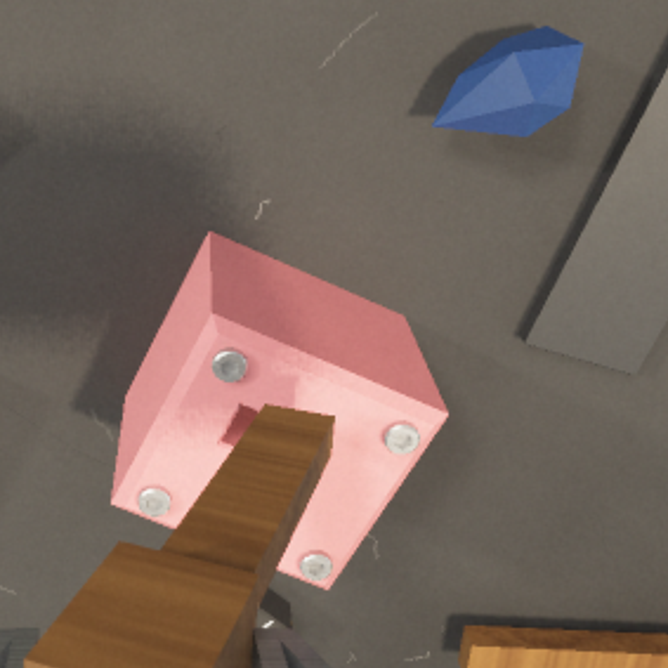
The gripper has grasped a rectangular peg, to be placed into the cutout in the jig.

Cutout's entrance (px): (263, 438)
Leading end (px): (298, 429)
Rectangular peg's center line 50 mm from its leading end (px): (175, 635)
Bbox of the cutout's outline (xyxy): [220, 406, 307, 469]
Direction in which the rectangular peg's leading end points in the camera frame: [0.38, -0.27, 0.89]
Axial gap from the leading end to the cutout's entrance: 11.1 mm
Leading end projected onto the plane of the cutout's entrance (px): (291, 389)
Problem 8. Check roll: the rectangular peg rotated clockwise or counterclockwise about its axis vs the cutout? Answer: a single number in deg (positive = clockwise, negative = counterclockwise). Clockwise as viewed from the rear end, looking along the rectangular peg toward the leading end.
-23.9
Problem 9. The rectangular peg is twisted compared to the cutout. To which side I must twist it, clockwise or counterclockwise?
Clockwise
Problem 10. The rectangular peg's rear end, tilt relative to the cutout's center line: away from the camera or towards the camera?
Towards
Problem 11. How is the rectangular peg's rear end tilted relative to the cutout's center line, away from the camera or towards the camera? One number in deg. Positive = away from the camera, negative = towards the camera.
-11.2
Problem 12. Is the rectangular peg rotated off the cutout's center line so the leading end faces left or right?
Right
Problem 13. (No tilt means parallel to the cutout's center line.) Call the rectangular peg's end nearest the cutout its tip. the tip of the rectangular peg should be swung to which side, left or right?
left
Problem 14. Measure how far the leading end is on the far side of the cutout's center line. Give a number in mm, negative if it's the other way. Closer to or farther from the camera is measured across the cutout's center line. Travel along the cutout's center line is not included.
-7.9
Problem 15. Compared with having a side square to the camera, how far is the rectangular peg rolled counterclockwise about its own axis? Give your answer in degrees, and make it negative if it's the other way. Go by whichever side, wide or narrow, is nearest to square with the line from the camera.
23.1
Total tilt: 20.2 degrees
